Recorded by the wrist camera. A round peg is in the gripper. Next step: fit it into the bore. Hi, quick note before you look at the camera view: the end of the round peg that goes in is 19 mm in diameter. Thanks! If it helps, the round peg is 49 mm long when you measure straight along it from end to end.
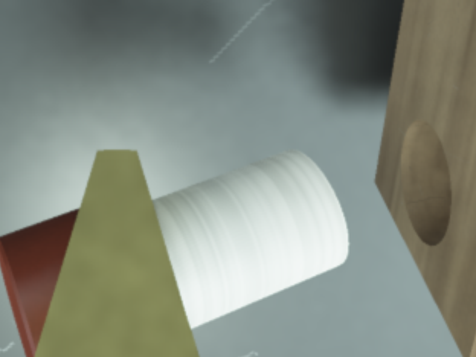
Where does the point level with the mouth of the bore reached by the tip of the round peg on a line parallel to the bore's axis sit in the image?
(420, 206)
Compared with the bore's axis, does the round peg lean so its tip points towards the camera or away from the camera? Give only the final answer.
away
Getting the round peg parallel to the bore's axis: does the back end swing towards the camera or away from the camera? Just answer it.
away
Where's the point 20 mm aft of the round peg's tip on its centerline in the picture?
(200, 250)
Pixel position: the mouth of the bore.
(424, 181)
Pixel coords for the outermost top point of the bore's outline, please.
(417, 119)
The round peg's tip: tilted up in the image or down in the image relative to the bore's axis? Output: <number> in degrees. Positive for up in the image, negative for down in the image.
18.8
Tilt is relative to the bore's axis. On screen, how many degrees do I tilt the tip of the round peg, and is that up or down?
18.8°, down
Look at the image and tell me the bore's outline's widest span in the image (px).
126
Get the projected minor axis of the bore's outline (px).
49
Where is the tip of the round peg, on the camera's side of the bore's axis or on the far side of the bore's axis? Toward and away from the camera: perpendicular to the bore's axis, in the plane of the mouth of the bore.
far side
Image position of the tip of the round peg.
(311, 206)
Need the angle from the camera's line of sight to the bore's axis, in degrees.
68.3
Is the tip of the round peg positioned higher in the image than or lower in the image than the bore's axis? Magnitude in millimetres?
3.9 mm lower
